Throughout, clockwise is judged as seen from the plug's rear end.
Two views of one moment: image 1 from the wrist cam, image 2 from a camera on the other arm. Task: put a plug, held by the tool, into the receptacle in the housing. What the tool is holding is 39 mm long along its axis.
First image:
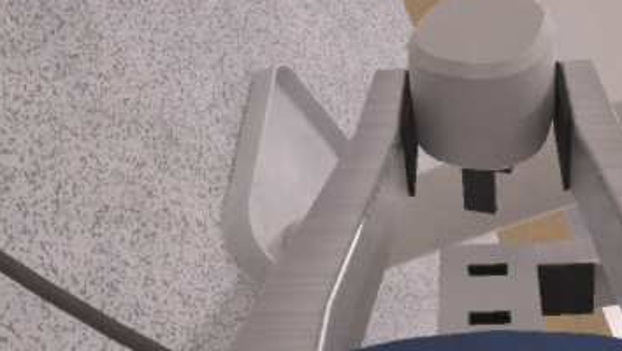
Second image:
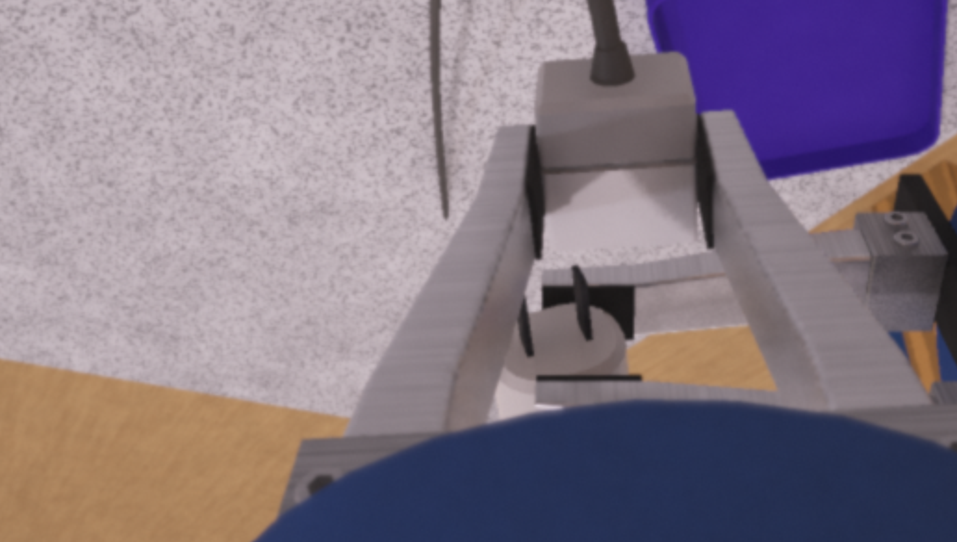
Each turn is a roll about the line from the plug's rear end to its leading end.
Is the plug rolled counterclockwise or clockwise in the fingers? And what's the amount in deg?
17° clockwise
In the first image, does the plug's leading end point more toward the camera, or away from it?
away
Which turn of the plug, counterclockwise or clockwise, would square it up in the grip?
counterclockwise
